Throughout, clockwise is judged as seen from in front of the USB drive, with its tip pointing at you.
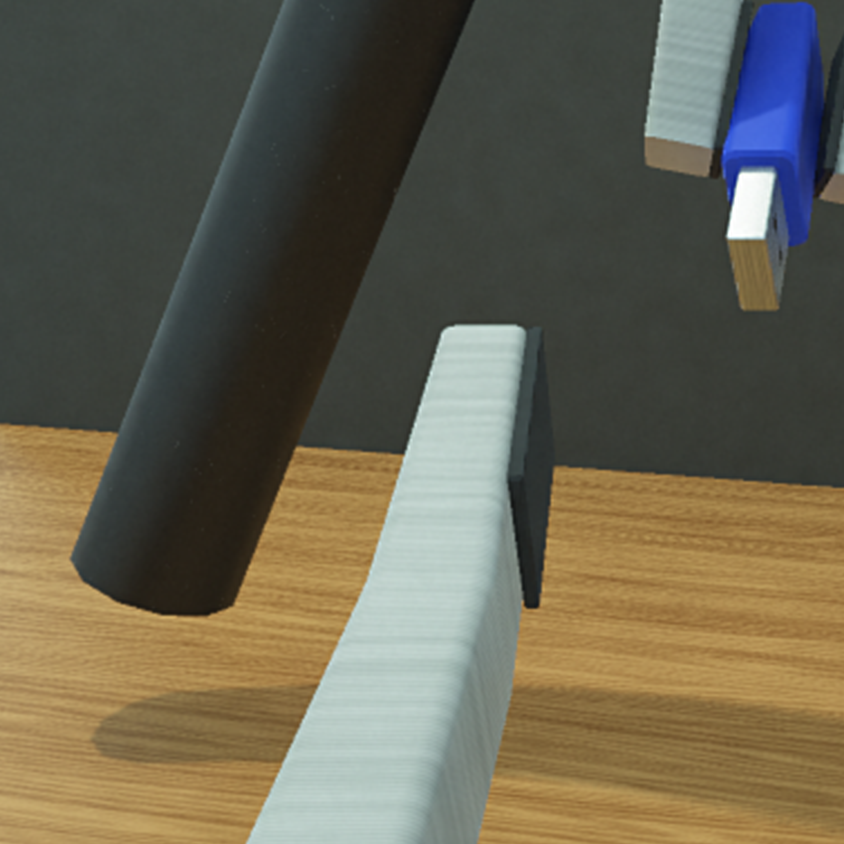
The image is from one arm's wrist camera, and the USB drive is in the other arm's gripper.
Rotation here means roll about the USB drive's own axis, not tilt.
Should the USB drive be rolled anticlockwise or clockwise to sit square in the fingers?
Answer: Clockwise
